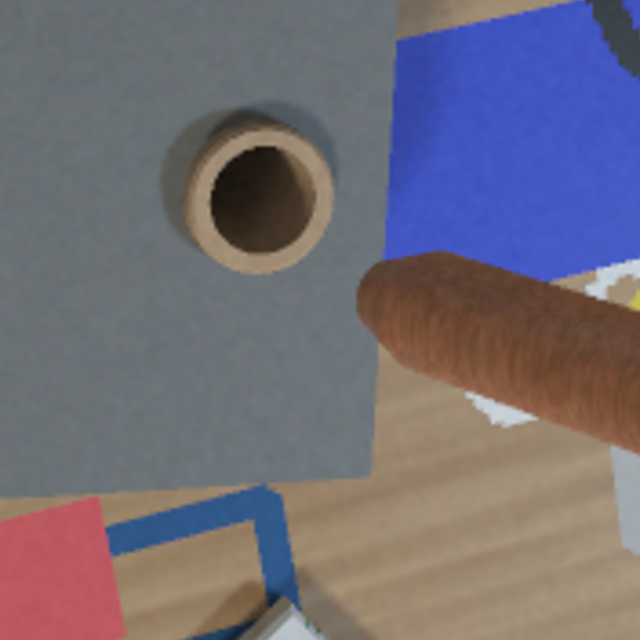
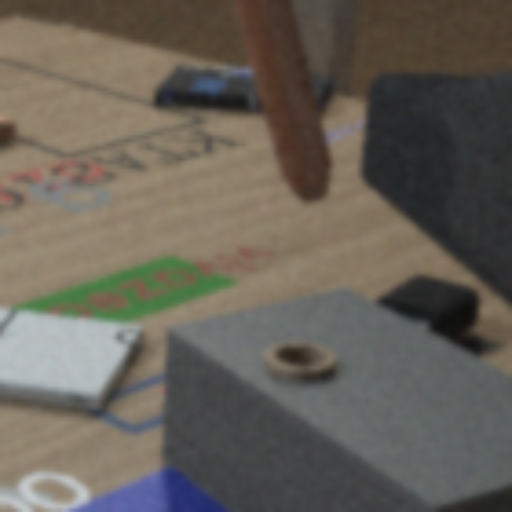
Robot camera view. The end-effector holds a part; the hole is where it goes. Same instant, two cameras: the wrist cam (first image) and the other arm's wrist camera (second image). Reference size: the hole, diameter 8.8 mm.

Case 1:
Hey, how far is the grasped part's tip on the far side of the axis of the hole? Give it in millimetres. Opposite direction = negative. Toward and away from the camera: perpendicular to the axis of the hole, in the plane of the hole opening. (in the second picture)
-0.1

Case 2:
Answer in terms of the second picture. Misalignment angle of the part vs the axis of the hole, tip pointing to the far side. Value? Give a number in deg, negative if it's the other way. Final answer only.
14

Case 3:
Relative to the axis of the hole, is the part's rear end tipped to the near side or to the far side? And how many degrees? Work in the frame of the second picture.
14° to the near side

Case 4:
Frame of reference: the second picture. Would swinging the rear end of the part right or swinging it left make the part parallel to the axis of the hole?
right
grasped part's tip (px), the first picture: (383, 295)
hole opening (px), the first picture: (263, 200)
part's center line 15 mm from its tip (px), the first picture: (535, 347)
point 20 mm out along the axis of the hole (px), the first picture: (340, 263)
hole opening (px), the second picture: (300, 355)
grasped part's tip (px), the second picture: (313, 193)
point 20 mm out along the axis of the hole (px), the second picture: (309, 245)
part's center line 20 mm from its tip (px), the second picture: (284, 87)
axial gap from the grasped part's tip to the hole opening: 29.0 mm
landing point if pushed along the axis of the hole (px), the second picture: (300, 355)
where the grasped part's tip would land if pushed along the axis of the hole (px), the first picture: (264, 200)

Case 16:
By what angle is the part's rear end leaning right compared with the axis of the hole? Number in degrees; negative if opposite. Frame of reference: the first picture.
21

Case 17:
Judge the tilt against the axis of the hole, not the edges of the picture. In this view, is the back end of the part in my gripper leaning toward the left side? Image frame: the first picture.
No
